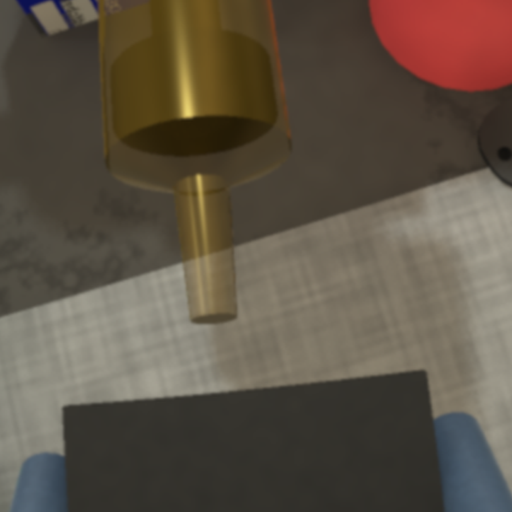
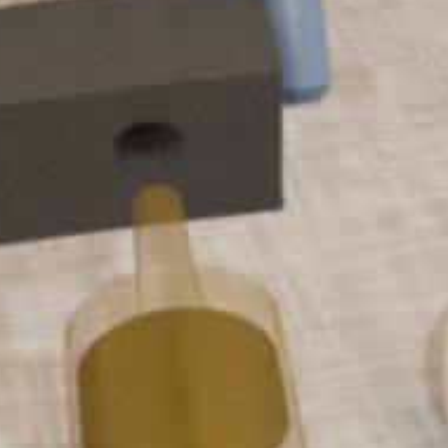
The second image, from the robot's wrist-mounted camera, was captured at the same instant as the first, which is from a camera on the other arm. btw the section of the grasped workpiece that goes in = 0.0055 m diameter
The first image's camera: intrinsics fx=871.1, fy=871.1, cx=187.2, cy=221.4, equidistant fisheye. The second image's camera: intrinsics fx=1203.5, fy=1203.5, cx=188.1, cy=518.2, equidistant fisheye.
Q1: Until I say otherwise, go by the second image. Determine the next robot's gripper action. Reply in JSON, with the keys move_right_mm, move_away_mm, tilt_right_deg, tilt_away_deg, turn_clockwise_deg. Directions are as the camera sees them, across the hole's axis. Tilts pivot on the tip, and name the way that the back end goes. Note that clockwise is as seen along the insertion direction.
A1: {"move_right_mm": -0.1, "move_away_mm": 0.2, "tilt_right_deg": 0, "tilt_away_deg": 0, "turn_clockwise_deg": 0}
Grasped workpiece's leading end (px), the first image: (213, 319)
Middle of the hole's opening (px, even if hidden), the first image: (222, 403)
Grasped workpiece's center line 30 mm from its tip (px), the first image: (187, 39)
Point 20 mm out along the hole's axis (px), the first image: (203, 198)
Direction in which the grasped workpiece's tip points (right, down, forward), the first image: [0.08, 0.94, -0.33]
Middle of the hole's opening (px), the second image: (148, 148)
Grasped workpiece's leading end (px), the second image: (156, 202)
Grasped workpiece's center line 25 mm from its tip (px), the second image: (184, 421)
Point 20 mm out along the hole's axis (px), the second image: (168, 301)
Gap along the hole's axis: 7.9 mm
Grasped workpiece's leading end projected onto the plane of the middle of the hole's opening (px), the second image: (149, 146)
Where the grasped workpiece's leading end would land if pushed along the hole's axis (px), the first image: (221, 403)
